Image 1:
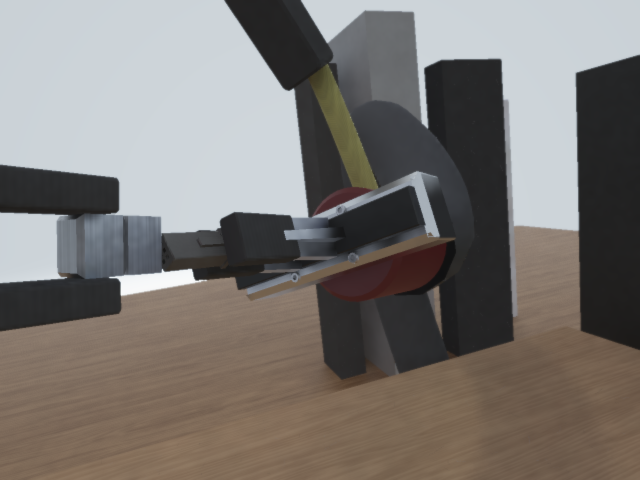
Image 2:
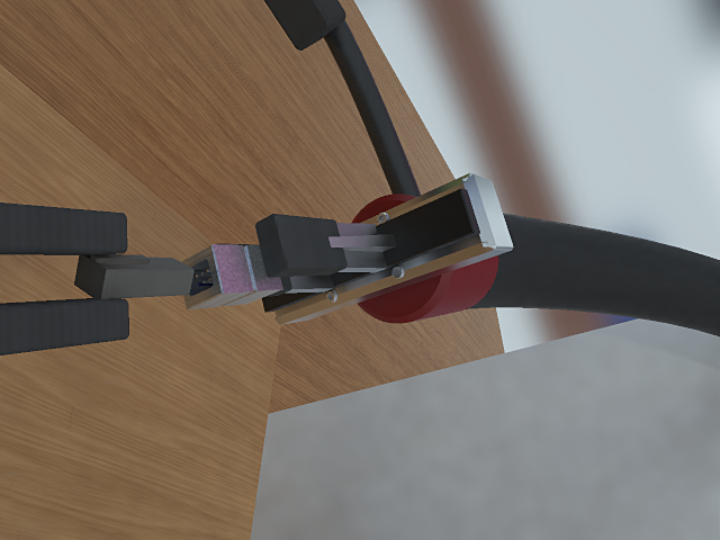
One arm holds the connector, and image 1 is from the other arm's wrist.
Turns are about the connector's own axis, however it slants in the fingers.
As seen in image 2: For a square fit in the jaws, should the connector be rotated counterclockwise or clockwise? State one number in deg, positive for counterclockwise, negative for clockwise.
20
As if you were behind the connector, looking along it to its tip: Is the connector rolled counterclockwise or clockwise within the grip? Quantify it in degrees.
20 deg clockwise
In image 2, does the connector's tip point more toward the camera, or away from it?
away
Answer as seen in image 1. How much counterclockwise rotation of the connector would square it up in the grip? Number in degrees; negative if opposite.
-20
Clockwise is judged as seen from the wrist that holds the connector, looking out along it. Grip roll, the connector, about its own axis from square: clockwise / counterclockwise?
clockwise
